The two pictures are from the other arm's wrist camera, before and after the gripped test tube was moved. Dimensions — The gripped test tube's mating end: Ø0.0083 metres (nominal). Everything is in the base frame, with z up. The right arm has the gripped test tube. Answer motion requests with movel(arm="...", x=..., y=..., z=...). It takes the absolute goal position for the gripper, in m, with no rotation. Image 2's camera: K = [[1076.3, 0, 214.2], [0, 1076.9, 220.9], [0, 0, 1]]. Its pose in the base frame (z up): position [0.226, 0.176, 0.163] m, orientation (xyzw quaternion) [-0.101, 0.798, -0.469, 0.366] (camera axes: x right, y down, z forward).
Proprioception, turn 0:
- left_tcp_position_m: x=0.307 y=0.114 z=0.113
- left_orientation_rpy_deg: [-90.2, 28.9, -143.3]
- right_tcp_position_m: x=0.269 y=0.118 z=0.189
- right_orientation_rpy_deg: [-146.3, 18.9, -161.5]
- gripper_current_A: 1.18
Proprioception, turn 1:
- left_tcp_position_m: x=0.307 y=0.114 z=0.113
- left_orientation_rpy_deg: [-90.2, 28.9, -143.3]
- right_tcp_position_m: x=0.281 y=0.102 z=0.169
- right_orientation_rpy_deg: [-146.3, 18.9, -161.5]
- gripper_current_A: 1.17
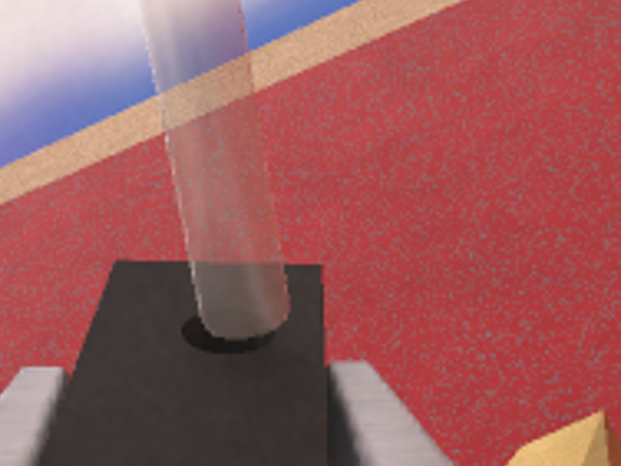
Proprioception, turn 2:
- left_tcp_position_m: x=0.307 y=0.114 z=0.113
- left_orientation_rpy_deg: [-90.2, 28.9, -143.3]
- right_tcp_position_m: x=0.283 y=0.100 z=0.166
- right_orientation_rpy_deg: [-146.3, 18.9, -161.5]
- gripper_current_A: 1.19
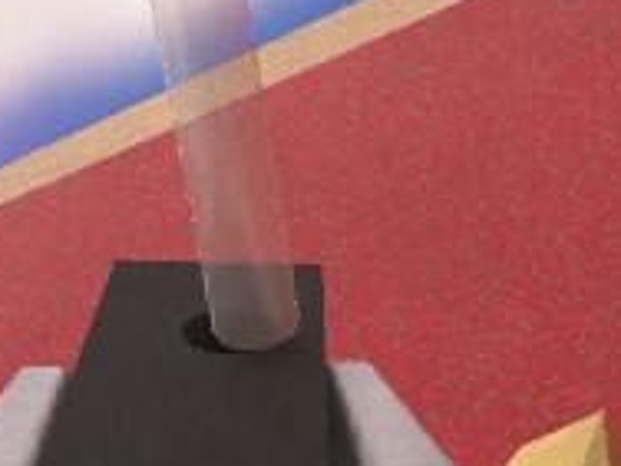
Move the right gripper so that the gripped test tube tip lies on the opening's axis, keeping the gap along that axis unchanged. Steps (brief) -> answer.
Now at x=0.283 y=0.100 z=0.166
Move by x=0.003 y=0.000 z=0.001
x: 0.283 + 0.003 = 0.286
y: 0.100 + 0.000 = 0.100
z: 0.166 + 0.001 = 0.167
So: movel(arm="right", x=0.286, y=0.100, z=0.167)
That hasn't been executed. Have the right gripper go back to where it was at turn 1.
movel(arm="right", x=0.281, y=0.102, z=0.169)
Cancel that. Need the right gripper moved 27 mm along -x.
movel(arm="right", x=0.256, y=0.100, z=0.166)
